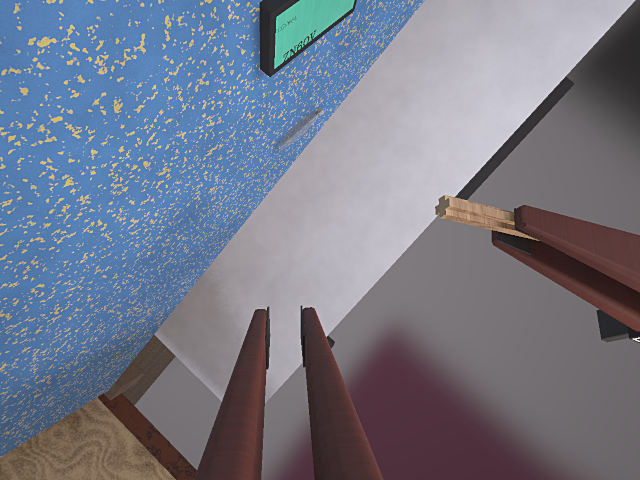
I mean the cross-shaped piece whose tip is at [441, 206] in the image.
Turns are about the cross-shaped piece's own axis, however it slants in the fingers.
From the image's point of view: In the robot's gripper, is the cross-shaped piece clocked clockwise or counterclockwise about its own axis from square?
Clockwise
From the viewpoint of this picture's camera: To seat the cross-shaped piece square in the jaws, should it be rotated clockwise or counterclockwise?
Counterclockwise
